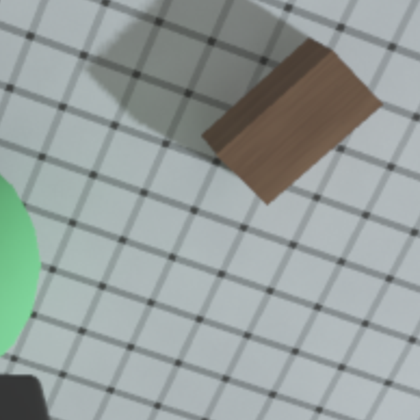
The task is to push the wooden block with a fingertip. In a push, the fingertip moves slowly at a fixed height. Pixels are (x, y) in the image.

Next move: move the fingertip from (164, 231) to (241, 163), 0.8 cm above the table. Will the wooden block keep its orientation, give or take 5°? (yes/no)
yes
